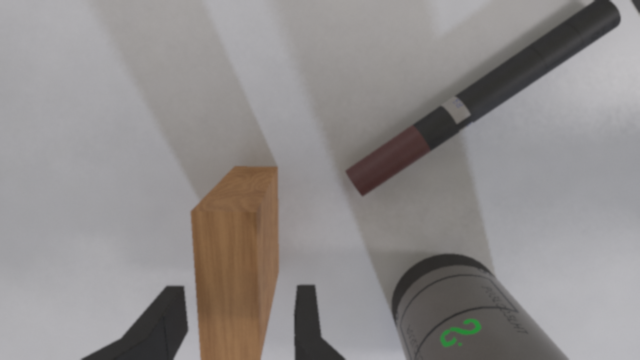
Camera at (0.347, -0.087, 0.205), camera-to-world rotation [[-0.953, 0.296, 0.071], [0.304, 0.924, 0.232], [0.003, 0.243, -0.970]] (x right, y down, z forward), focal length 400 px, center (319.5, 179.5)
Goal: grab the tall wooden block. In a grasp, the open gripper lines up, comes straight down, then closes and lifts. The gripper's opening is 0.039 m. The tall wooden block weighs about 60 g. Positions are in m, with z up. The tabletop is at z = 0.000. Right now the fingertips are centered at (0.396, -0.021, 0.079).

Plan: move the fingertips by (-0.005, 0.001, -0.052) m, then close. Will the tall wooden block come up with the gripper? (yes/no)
no

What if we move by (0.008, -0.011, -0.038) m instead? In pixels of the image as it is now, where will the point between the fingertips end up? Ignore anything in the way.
(231, 244)

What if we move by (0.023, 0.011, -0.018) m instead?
(205, 320)

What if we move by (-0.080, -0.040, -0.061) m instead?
(398, 115)

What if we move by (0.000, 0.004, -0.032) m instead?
(259, 275)

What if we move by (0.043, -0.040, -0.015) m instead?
(103, 226)

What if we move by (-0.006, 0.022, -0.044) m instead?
(288, 292)
